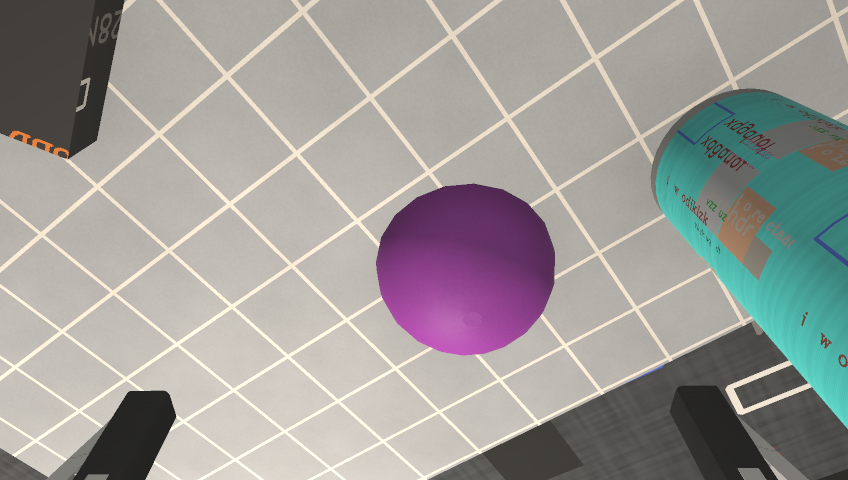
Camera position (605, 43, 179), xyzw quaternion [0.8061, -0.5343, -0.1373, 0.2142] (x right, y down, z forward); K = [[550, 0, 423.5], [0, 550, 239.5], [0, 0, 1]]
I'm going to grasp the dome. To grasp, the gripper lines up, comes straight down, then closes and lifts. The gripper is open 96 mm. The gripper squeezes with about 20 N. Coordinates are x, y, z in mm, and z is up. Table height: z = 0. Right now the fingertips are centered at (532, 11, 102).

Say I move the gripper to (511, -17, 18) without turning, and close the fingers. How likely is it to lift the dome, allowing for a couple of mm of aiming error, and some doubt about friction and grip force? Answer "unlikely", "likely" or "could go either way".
could go either way
